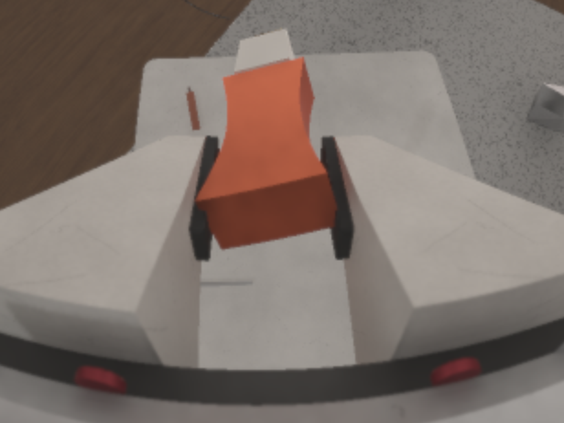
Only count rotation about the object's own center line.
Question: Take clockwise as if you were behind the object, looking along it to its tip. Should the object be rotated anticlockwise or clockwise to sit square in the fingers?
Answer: Clockwise
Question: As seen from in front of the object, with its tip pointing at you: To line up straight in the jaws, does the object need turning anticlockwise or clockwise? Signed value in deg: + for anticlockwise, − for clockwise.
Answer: 15.9
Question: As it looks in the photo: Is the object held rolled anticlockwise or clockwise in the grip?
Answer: Anticlockwise
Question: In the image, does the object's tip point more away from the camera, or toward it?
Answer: Away
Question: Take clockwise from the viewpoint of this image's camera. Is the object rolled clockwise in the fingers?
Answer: No
